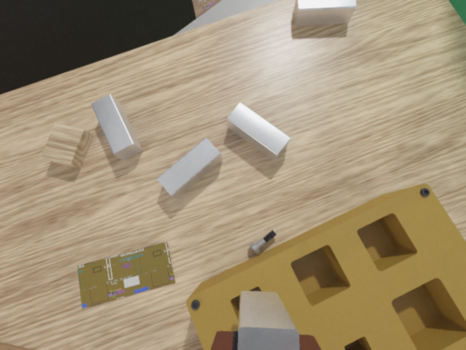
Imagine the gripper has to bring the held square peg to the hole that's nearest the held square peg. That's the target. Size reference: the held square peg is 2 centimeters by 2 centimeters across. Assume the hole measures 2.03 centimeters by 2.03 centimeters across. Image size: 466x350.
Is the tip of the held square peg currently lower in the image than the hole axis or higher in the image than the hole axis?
higher
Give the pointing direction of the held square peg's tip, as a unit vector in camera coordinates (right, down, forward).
[0.04, 0.22, 0.97]
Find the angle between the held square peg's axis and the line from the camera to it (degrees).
16 degrees
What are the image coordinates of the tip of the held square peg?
[258, 311]
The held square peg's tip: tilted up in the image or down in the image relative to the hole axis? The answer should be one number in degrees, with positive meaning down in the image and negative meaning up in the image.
0
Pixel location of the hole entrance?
[251, 308]
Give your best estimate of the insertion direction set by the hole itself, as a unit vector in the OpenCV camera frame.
[0.04, 0.22, 0.97]
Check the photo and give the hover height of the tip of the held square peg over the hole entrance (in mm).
25.2 mm
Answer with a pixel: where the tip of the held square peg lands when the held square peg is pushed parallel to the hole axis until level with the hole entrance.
[256, 299]
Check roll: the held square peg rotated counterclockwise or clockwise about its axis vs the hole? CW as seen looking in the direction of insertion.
clockwise
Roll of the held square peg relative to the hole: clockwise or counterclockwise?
clockwise
